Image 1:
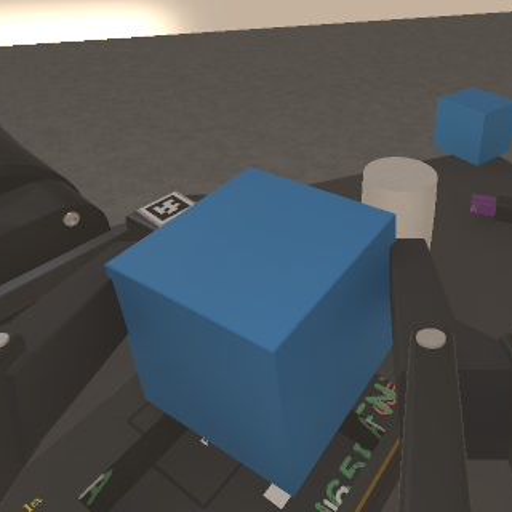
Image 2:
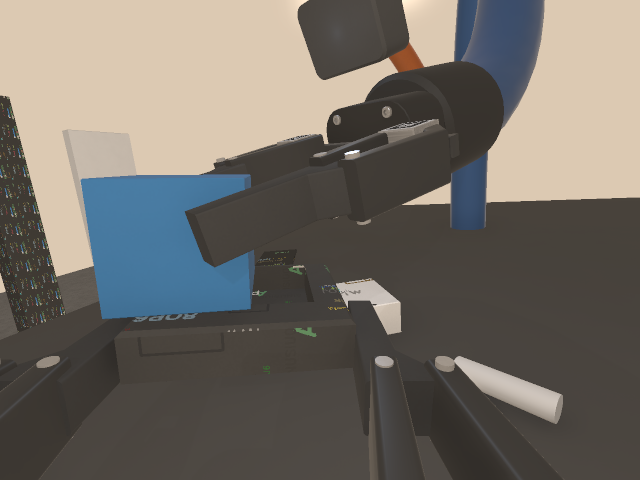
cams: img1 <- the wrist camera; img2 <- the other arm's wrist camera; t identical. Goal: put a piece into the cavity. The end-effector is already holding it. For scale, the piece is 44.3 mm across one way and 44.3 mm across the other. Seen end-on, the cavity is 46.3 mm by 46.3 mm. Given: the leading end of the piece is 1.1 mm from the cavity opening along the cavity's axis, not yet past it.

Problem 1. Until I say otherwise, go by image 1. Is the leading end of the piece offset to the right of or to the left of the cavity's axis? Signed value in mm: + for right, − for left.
+11
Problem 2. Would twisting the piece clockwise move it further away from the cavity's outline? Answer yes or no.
No
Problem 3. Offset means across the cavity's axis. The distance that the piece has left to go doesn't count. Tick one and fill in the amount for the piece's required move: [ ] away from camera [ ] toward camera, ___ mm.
Toward camera, 20 mm
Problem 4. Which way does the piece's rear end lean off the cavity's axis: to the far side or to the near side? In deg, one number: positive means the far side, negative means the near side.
+1
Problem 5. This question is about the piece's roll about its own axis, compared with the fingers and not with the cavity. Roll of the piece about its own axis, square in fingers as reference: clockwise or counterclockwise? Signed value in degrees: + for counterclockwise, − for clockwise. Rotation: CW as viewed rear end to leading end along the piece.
-30
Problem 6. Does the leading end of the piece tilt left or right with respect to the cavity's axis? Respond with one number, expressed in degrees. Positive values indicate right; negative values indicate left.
+1
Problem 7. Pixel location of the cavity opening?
[240, 462]
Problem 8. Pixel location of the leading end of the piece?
[277, 370]
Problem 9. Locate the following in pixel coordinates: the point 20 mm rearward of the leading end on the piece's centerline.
[269, 312]
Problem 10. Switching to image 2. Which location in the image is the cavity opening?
[252, 282]
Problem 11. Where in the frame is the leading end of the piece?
[193, 289]
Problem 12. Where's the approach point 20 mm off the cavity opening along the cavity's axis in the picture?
[250, 235]
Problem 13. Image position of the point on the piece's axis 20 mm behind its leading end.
[189, 237]
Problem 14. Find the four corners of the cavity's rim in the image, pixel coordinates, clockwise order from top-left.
[206, 268], [304, 265], [314, 301], [176, 308]
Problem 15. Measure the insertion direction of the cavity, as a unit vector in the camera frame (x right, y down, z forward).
[0.00, 0.98, 0.20]
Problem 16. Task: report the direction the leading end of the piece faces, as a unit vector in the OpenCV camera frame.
[0.00, 0.98, 0.22]
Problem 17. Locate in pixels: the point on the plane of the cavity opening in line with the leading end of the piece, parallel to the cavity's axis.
[193, 292]
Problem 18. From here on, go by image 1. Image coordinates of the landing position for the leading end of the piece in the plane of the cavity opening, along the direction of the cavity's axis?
[277, 373]
